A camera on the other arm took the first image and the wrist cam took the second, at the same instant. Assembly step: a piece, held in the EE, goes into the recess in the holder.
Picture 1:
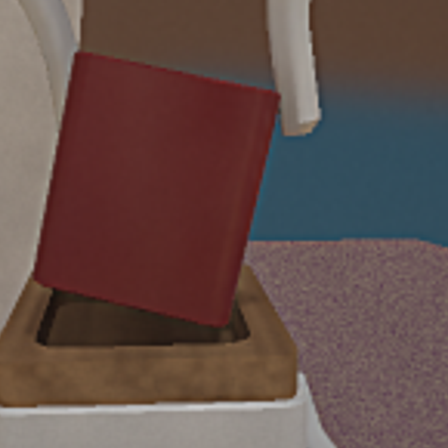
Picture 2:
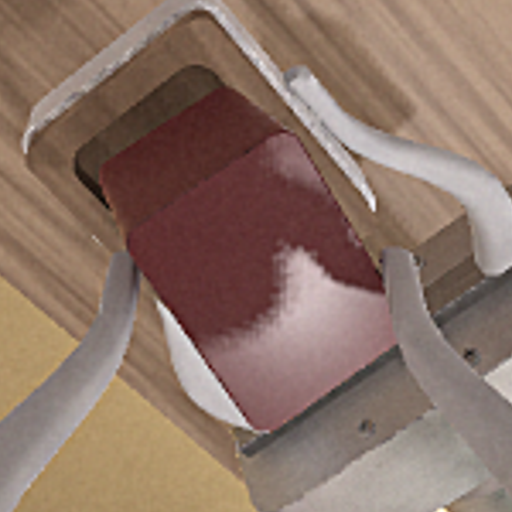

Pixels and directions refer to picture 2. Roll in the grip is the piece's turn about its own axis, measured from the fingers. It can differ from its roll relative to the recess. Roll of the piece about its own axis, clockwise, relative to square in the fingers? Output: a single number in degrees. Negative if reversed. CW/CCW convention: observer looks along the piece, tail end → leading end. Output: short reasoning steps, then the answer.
Across its leading end, its midline runs from (154, 259) to (284, 170)
Square in the fingers, that would run from (142, 223) to (294, 206)
So it's rolled about 30° counterclockwise
Final answer: -30
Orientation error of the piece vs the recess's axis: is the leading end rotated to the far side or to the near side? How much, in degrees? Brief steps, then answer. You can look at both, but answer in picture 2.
Leading end at (220, 214)
30 mm back along its center line: (261, 270)
If it were straight, that would be at (231, 295)
The difference has a component of 18.1 px to the near side
At about 4.92 px/mm, that's 18.1 / 4.92 = 3.7 mm
Its tail end leans asin(3.7 / 30) = 7° that way, so its leading end points to the far side
Final answer: 7 degrees to the far side
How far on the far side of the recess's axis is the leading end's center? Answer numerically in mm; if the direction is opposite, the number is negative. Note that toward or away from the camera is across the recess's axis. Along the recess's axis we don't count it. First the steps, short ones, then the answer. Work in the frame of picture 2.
Picture 2: leading end at (220, 214), recess at (206, 192)
Picture 1: leading end at (144, 276), recess at (141, 303)
Let g be the gap along the axis, d the offset away from picture 2's camera, and s the offset to the right in picture 2
s ≈ 2.2 mm
In picture 2 it looks 4.8 mm out along the axis: 0.45 g + 0.89 d - 0.01 s = 4.8
In picture 1 it looks 5.0 mm out along the axis: 0.96 g - 0.23 d - 0.14 s = 5.0
Solving: g = 6.1 mm, d = 2.3 mm
Final answer: 2.3
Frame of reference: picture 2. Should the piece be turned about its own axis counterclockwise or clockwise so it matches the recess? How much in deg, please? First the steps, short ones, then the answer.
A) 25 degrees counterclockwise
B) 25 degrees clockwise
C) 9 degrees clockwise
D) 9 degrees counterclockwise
Across its leading end, its midline runs from (154, 259) to (284, 170)
Matched to the recess, that would run from (161, 267) to (278, 162)
So it's rolled about 9° clockwise
Final answer: D
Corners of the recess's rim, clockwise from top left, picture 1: (58, 274), (223, 270), (255, 343), (30, 349)
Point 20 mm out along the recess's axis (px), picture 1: (138, 199)
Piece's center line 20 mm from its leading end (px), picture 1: (167, 171)
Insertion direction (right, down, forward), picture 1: [0.03, 0.98, 0.18]
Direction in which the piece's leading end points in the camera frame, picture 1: [-0.20, 0.96, 0.17]
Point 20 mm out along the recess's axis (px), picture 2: (212, 240)
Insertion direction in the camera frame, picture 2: [-0.09, -0.36, 0.93]
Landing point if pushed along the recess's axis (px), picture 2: (218, 201)
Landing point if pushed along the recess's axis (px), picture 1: (145, 308)
